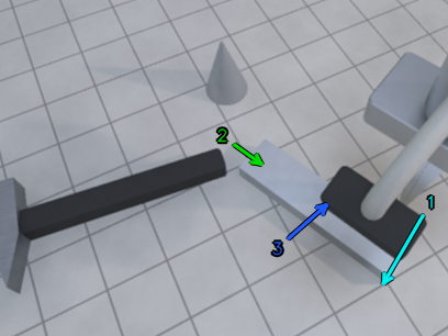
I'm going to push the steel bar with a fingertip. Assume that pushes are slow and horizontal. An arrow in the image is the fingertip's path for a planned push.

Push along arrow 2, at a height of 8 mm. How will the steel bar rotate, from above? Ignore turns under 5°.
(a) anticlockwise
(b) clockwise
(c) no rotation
c
